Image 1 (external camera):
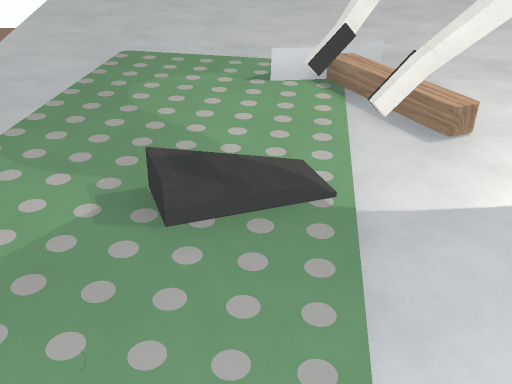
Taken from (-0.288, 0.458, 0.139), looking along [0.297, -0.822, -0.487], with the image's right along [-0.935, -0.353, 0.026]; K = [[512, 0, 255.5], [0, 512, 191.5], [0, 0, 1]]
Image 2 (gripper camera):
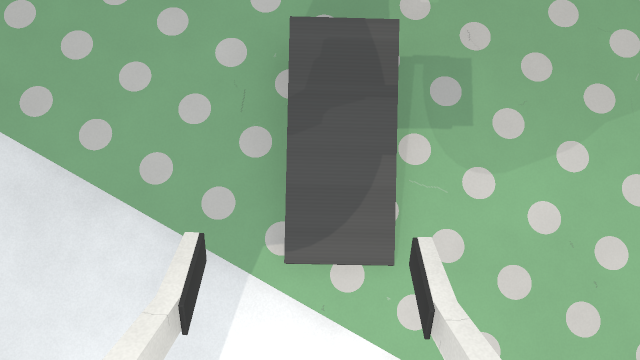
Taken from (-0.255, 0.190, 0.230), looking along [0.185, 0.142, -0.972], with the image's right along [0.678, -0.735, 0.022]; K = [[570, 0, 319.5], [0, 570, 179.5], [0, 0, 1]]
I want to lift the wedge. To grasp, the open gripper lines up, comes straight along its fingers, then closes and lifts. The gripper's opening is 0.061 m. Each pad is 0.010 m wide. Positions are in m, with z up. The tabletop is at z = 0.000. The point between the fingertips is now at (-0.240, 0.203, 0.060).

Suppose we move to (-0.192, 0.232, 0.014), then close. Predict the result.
It's held firmly, and lifts cleanly.
